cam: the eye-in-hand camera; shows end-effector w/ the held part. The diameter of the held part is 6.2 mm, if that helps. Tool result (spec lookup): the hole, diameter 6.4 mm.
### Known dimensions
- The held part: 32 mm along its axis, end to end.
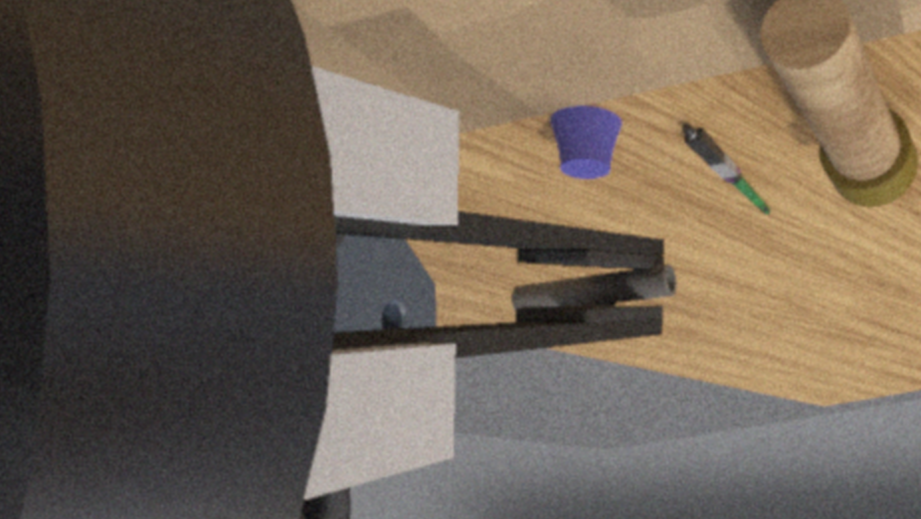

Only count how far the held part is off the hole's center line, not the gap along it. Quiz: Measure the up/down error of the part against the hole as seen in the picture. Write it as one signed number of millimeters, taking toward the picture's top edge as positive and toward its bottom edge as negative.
+4.0 mm
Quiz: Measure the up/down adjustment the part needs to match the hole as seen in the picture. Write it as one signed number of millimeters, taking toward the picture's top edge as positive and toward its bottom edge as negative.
-4.0 mm
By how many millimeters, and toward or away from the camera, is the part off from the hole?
4.9 mm away from the camera.
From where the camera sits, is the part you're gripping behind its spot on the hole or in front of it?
Behind
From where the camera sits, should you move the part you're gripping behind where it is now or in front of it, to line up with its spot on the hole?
In front
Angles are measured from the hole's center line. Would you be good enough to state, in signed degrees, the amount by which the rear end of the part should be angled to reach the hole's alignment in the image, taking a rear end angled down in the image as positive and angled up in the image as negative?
+8°
